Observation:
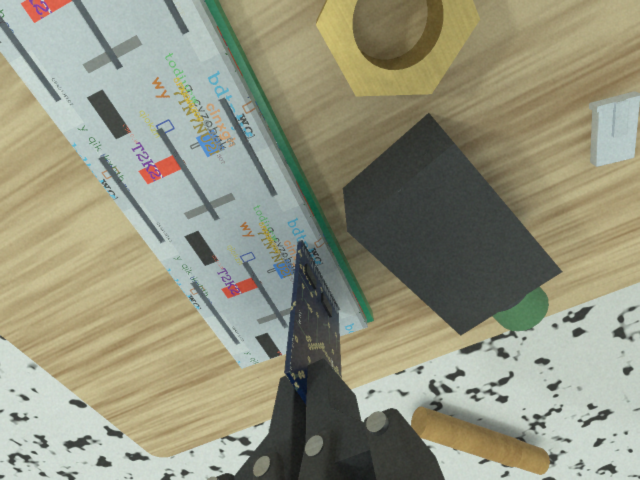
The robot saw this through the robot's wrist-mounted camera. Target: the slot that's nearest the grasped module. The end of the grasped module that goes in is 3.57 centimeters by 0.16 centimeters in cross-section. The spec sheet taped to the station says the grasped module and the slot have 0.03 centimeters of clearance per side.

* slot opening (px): (319, 277)
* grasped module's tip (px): (319, 277)
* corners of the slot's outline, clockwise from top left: (297, 242), (302, 240), (340, 309), (335, 311)
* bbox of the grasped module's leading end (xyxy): [297, 241, 338, 311]
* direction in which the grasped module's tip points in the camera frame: [0.01, -0.50, 0.87]
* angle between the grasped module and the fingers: 0.6°
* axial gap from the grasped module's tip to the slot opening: 0.3 mm
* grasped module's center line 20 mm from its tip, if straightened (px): (318, 311)
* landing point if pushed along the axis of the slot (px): (319, 277)
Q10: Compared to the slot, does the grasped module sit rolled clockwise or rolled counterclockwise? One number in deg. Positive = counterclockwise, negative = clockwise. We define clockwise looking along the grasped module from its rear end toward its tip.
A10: 0.0
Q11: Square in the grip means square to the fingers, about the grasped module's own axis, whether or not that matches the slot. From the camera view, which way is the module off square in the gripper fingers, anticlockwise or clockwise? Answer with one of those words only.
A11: clockwise
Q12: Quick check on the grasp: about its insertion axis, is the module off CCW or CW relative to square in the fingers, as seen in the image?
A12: CW
